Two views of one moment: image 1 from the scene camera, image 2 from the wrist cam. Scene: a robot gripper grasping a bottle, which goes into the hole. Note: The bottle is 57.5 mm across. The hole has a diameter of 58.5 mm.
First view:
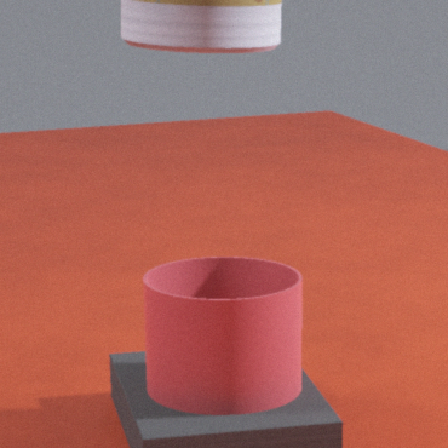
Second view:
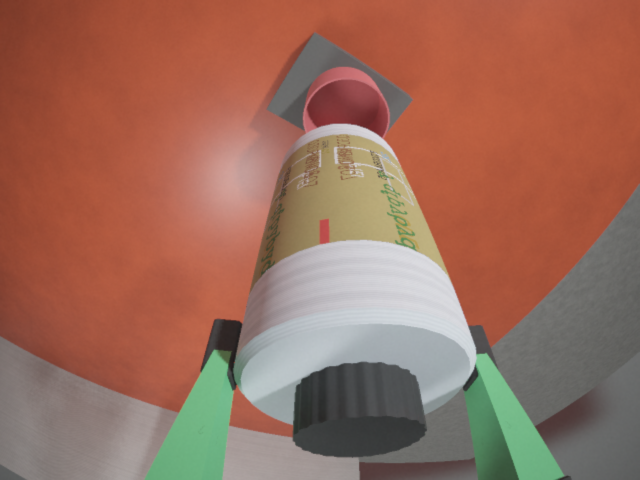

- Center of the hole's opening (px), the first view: (222, 277)
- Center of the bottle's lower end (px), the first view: (201, 44)
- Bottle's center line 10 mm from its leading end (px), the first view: (201, 16)
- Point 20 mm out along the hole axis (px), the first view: (222, 226)
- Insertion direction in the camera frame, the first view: [-0.01, 0.93, 0.37]
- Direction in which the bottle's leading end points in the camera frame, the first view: [-0.04, 0.93, 0.35]
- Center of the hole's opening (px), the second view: (346, 119)
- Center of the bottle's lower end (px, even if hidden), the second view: (339, 180)
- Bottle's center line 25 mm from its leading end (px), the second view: (342, 208)
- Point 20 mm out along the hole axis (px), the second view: (348, 129)
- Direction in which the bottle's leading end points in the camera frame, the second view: [-0.01, -0.58, 0.82]
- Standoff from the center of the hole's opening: 86 mm
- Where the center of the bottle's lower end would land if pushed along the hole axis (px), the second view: (335, 121)
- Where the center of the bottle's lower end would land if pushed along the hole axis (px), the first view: (205, 274)

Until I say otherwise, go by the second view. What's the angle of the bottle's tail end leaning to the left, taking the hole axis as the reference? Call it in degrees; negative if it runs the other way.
-1

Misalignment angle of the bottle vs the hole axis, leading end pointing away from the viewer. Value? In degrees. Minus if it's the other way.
2

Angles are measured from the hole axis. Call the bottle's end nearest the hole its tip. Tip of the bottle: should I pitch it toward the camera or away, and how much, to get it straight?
Toward, 2°

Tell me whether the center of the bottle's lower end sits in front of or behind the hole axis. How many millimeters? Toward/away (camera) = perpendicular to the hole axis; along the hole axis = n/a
1 mm behind

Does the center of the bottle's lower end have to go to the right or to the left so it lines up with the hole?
Right

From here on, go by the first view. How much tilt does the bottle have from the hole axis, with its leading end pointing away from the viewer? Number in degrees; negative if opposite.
-1

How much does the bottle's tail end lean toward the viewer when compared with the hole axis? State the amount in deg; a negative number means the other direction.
-1
